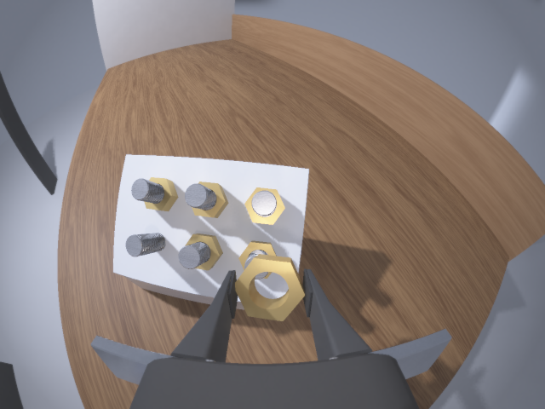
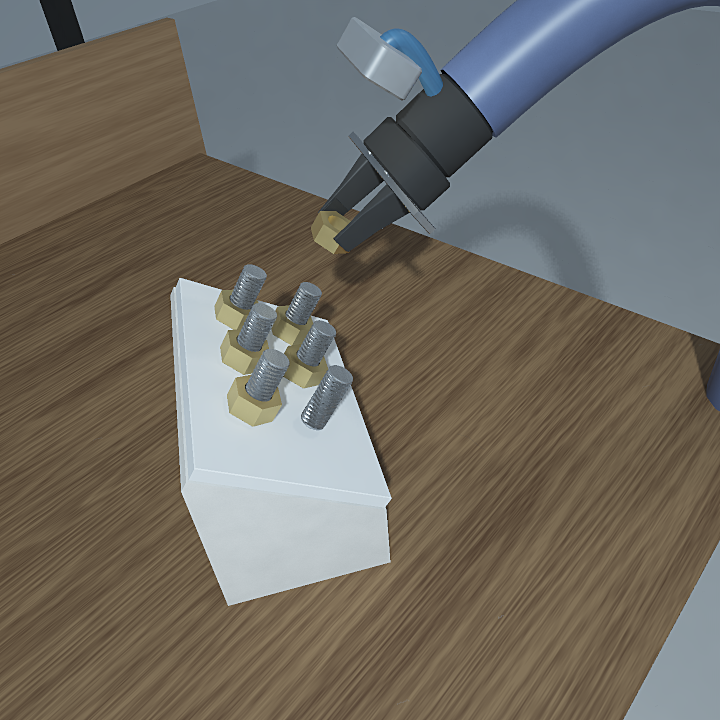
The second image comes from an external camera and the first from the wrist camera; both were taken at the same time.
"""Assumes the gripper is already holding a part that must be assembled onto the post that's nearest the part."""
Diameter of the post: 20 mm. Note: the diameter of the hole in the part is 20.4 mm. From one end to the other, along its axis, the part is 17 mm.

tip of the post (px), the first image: [256, 267]
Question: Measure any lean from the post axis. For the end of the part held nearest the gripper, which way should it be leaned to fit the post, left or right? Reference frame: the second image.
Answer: left
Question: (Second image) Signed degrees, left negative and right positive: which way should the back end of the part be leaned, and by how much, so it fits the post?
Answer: -3°
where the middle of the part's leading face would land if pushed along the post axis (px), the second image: [308, 281]
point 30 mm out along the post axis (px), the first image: [254, 277]
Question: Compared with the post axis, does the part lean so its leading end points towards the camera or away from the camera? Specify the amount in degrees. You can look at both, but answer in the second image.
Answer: 6° away
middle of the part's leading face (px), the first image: [272, 282]
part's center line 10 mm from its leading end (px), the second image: [335, 230]
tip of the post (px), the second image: [311, 288]
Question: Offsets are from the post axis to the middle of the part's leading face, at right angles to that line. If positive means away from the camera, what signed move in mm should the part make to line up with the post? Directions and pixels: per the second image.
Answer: -9.5 mm
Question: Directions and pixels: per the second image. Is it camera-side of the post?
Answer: No.
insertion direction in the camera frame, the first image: [-0.02, 0.08, 1.00]
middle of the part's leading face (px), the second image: [329, 240]
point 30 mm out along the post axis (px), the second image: [327, 258]
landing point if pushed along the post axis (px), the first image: [271, 268]
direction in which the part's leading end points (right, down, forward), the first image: [0.10, 0.10, 0.99]
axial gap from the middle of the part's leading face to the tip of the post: 40.9 mm
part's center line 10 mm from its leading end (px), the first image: [270, 287]
